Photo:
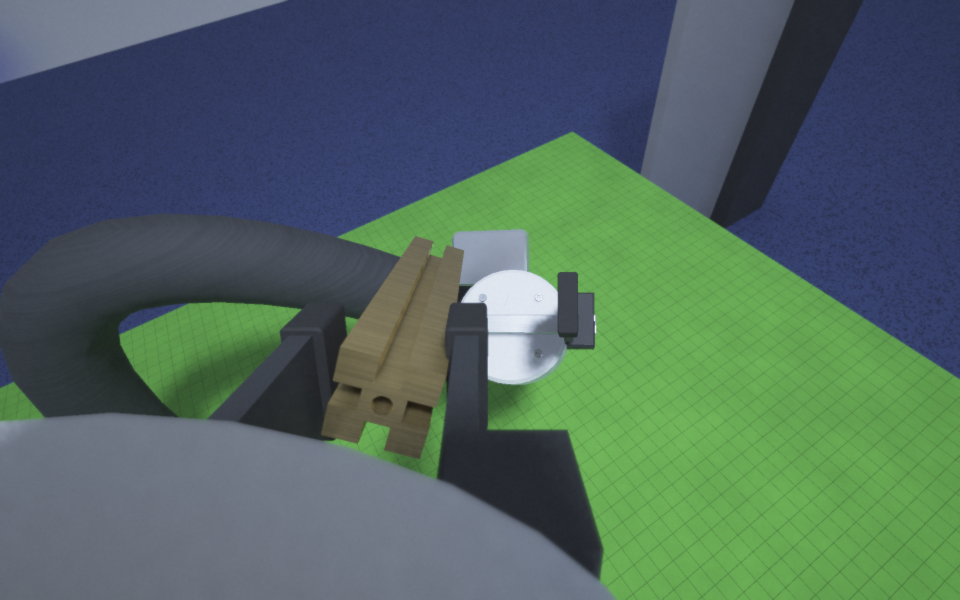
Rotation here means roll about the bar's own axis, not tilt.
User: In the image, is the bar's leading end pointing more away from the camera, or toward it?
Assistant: Away
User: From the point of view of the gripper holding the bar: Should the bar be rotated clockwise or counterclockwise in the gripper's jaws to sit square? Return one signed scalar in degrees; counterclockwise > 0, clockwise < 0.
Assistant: 17
